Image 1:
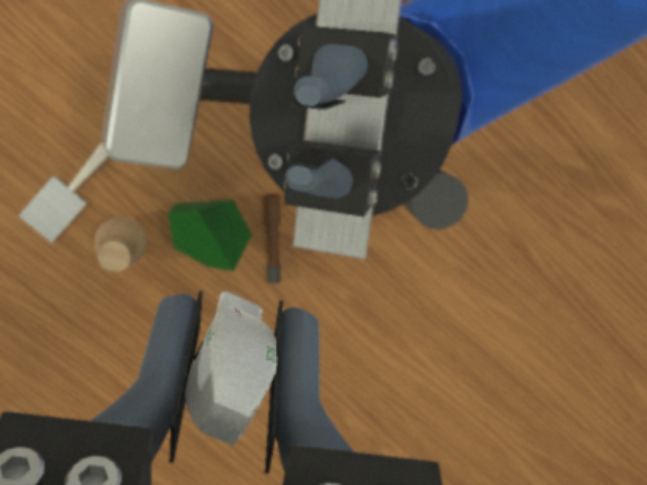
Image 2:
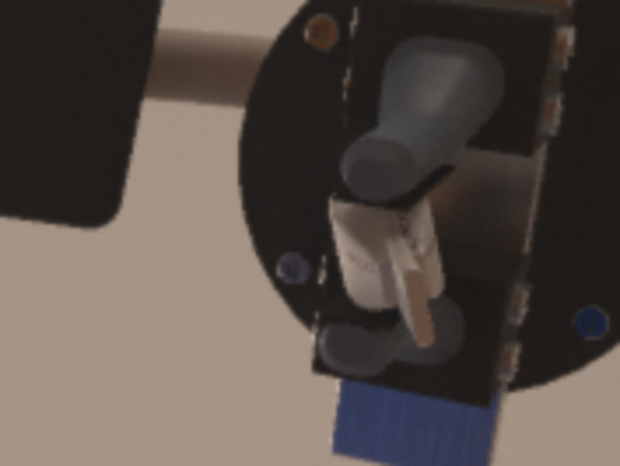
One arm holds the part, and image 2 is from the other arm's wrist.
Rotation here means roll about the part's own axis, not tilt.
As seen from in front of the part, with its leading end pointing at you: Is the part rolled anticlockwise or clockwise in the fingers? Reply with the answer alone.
Anticlockwise
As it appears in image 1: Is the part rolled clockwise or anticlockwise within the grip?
Clockwise
